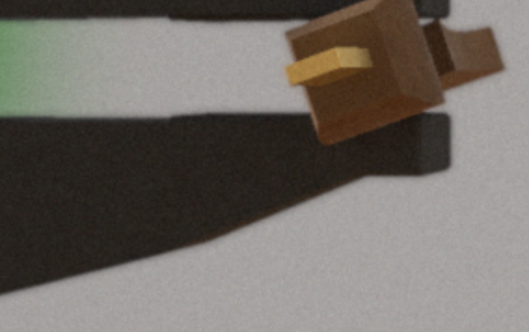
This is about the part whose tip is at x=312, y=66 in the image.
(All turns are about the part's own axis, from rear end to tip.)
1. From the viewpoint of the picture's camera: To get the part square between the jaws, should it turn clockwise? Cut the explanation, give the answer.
Yes
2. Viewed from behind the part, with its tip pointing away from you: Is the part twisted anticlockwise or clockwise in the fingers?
Clockwise
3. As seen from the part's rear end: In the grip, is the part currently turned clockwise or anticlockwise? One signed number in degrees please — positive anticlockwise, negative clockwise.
-19
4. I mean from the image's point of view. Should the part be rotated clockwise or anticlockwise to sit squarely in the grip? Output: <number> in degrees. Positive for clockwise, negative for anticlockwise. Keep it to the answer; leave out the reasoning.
19
